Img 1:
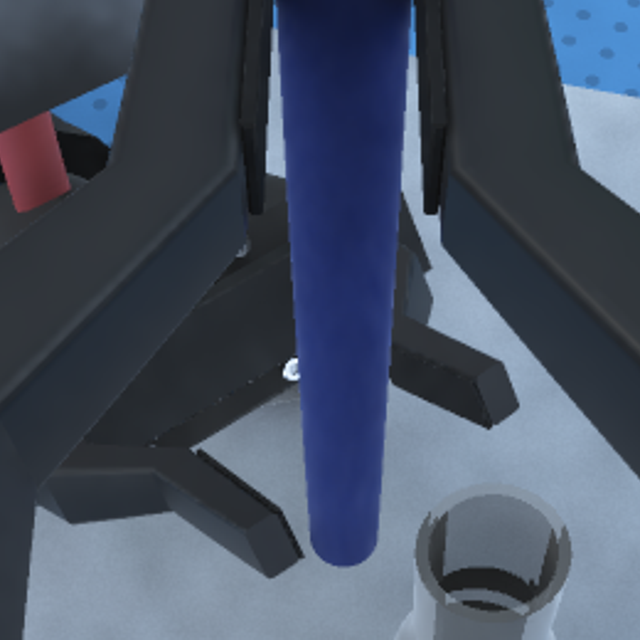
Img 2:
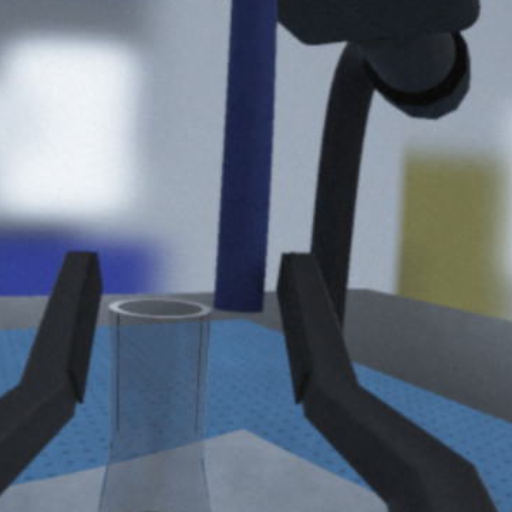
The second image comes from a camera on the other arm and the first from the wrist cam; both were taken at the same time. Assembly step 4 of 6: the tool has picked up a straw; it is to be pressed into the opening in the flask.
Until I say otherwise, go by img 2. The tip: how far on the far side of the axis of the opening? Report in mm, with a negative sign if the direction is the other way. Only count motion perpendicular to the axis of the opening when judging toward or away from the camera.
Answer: -14

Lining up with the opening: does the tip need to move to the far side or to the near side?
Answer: far side

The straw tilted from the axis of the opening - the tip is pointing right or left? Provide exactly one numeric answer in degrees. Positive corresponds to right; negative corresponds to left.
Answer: -1

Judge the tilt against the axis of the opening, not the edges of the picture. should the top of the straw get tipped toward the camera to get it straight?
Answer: yes

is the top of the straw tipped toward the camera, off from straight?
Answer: no
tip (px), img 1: (344, 535)
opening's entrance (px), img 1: (493, 551)
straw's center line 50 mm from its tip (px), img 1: (343, 392)
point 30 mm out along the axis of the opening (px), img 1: (508, 463)
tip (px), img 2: (238, 309)
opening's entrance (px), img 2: (160, 307)
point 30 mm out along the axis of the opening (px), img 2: (165, 172)
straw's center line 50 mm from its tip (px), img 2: (251, 63)
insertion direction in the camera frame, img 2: [-0.05, 0.99, 0.13]
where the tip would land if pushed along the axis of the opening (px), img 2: (237, 324)
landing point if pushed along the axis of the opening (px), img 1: (344, 543)

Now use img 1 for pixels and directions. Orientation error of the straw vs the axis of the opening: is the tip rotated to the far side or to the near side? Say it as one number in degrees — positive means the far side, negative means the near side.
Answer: 4

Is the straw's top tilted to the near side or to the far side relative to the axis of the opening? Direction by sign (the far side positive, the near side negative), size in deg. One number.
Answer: -4

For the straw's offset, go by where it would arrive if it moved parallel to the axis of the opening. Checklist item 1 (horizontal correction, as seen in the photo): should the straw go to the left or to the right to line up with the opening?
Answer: Right

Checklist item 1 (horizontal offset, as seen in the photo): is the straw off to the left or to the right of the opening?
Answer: Left
